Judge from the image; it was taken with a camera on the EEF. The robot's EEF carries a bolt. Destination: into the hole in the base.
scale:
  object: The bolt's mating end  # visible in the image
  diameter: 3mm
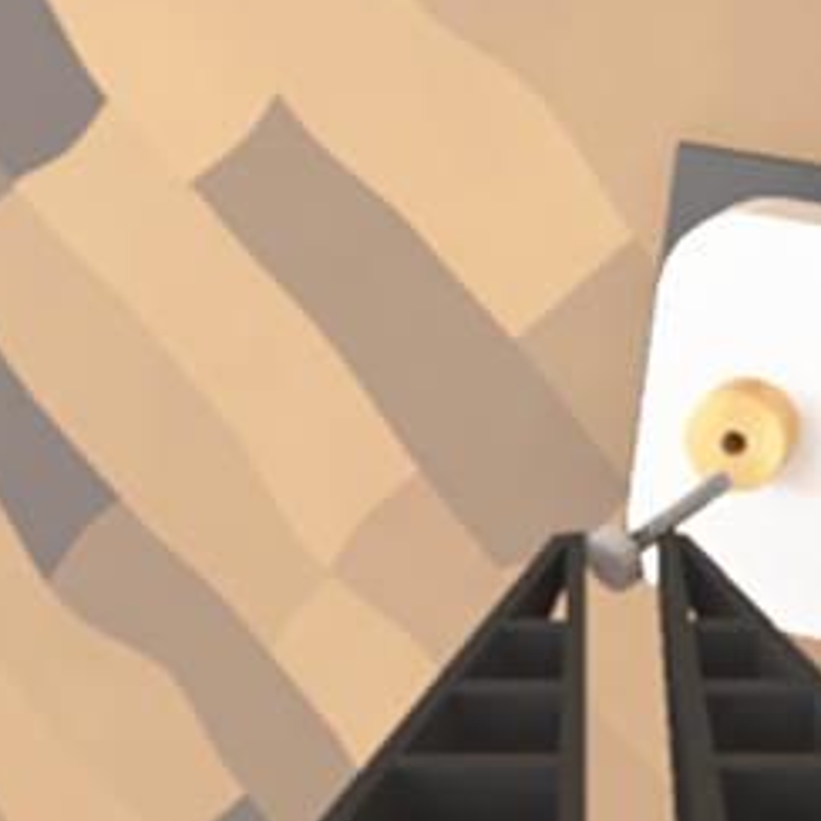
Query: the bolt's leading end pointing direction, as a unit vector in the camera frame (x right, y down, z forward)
[0.72, -0.53, 0.46]
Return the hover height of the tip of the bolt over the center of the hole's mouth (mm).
5.7
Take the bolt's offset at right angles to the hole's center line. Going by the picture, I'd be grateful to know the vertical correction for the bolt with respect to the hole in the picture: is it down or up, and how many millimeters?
Up, 2.6 mm
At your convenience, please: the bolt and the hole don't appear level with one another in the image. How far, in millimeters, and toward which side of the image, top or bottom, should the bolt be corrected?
Toward the top, 2.6 mm
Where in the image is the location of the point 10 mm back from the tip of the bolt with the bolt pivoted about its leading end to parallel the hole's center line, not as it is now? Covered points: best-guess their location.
(702,506)
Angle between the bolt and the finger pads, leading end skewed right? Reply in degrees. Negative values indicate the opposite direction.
46
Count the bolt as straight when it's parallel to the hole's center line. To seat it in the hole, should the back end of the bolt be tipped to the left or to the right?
right
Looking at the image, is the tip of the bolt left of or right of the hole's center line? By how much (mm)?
0.5 mm right
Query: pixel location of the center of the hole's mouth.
(733,443)
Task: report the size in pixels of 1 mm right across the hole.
8.3
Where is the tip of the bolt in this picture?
(725,478)
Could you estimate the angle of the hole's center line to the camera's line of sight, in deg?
22
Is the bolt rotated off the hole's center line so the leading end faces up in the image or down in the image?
Up
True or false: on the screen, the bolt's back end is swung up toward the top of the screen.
False
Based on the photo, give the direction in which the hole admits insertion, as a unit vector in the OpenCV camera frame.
[0.34, -0.37, 0.86]
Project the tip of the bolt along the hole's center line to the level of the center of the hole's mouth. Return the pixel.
(736,464)
